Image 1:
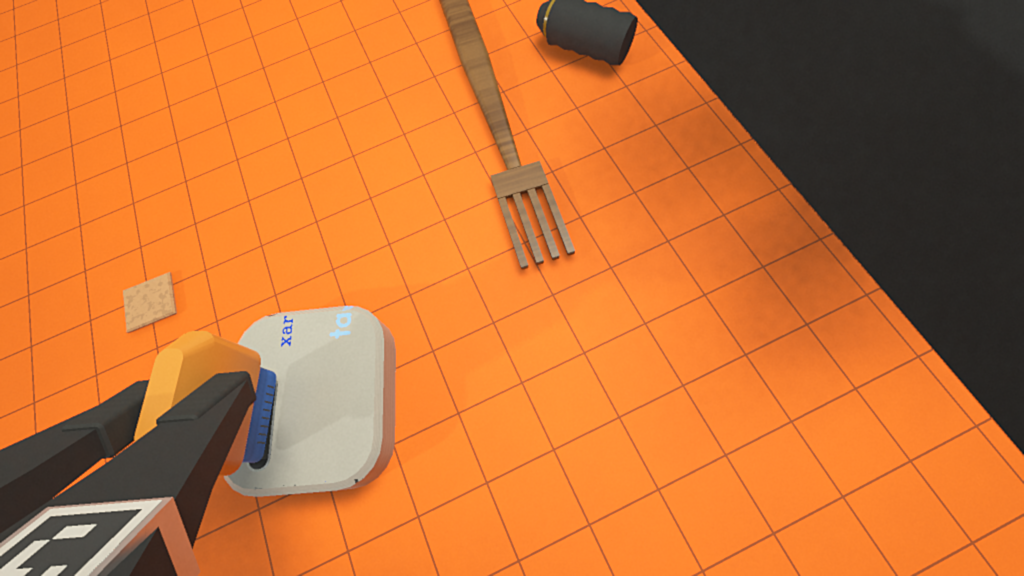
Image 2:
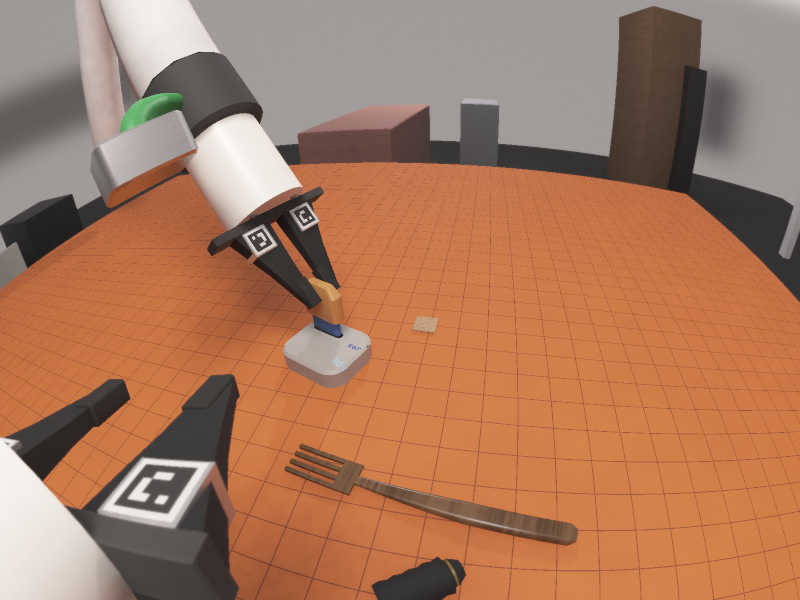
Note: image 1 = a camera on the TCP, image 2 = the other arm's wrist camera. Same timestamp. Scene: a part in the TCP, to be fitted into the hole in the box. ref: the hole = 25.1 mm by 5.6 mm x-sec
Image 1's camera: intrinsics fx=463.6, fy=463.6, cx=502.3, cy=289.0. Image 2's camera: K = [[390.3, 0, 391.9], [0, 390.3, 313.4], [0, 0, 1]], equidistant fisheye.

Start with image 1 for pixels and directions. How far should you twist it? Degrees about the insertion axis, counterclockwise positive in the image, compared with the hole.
+4

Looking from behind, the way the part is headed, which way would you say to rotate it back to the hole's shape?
Counterclockwise.
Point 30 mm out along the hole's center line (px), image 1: (185,409)
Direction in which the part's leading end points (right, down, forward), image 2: [0.05, 0.81, 0.58]
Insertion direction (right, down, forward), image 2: [0.05, 0.81, 0.58]
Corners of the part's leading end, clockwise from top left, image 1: (261,371), (278,371), (262,461), (244,461)
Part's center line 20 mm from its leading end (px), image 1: (213,406)
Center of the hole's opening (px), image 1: (262,421)
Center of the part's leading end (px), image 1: (262,415)

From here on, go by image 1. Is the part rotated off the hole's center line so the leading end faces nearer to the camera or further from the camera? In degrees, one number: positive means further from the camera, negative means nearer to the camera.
0
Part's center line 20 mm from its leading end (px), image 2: (323,304)
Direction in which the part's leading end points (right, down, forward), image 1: [0.09, 0.36, 0.93]
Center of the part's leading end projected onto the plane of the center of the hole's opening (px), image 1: (268,416)
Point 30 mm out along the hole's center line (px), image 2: (321,294)

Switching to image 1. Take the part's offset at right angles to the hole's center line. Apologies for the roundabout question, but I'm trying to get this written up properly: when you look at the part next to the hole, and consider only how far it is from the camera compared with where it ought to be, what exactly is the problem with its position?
It's too close to the camera
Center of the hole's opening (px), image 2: (328,330)
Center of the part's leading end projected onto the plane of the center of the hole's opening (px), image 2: (328,332)
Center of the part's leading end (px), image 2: (327,329)
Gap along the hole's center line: 3 mm

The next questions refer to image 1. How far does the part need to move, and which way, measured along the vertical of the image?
2 mm toward the bottom

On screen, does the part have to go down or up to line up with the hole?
Down

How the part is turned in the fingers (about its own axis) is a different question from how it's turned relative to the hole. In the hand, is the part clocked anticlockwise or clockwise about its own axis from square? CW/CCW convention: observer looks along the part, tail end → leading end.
Clockwise

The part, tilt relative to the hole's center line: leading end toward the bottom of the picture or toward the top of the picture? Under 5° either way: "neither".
neither
